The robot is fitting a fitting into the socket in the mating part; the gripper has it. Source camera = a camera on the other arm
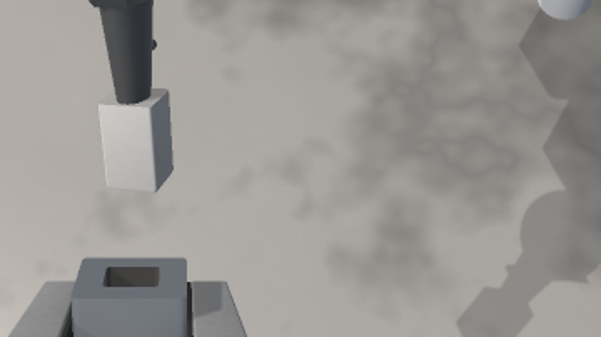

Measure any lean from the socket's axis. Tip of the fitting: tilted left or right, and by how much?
Right by 3°

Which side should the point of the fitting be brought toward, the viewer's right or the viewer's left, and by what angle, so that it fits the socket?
The viewer's left, 3°

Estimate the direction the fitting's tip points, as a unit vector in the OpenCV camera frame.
[0.05, 0.85, 0.52]

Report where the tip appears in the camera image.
(140, 179)

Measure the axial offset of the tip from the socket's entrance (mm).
17.5 mm

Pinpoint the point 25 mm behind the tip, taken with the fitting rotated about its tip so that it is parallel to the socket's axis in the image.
(137, 1)

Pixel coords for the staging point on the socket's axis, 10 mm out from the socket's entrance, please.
(130, 217)

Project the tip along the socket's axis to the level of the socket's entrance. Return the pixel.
(142, 288)

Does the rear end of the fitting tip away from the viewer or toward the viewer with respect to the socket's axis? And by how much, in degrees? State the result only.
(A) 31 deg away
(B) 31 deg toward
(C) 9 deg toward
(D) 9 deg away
C

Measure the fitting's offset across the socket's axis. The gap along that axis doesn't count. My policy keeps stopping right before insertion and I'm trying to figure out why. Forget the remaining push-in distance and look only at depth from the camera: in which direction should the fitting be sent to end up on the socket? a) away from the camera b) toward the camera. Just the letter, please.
a

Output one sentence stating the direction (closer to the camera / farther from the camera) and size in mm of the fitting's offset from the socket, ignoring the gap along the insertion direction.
The fitting is 5.2 mm closer to the camera.

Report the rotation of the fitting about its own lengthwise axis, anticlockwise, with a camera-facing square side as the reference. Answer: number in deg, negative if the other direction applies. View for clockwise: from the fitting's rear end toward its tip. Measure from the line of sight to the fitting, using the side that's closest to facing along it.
-23

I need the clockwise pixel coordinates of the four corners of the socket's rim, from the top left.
(106, 266), (159, 266), (158, 287), (101, 287)

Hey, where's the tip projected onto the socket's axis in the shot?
(129, 171)

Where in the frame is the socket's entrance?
(131, 276)

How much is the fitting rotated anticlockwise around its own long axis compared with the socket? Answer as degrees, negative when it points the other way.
-18

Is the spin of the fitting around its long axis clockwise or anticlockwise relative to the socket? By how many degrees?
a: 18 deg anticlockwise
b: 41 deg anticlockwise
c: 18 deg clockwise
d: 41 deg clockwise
c

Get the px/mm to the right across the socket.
6.2

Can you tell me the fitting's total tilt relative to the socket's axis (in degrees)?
10 deg
